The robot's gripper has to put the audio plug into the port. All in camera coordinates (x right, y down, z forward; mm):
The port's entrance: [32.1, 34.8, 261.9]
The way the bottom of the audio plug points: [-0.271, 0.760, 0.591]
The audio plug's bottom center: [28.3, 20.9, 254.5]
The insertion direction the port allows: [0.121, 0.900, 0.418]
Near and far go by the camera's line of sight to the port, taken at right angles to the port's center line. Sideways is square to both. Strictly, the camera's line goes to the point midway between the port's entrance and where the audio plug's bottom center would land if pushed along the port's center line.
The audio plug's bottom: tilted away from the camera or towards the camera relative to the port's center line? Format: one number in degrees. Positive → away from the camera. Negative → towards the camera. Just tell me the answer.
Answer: 12
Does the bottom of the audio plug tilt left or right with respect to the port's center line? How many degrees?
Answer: 23° left
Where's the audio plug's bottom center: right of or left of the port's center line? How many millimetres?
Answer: 2 mm left
